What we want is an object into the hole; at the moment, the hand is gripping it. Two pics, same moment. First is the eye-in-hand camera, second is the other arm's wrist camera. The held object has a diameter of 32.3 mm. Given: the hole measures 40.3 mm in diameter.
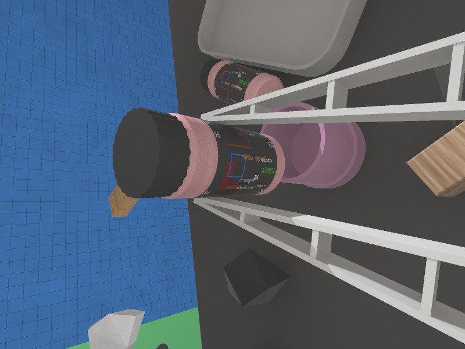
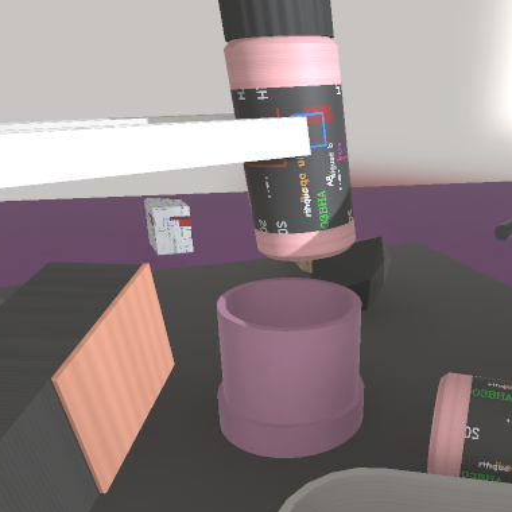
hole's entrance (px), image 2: [291, 301]
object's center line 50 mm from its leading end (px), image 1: [189, 158]
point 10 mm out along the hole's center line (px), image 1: [276, 139]
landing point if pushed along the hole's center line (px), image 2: [308, 285]
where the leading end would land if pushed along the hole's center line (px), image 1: [276, 166]
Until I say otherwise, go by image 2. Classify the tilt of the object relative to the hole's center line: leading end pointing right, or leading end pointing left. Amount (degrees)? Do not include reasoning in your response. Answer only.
right, 7°
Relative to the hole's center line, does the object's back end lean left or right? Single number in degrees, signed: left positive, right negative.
7
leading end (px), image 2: [308, 248]
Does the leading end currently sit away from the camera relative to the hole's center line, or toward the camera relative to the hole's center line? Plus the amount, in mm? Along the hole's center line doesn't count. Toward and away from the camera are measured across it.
away, 14.1 mm
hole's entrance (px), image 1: [288, 142]
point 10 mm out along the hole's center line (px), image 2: [290, 271]
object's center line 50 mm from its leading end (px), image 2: [286, 86]
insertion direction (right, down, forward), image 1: [0.74, 0.06, 0.67]
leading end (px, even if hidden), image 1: [260, 164]
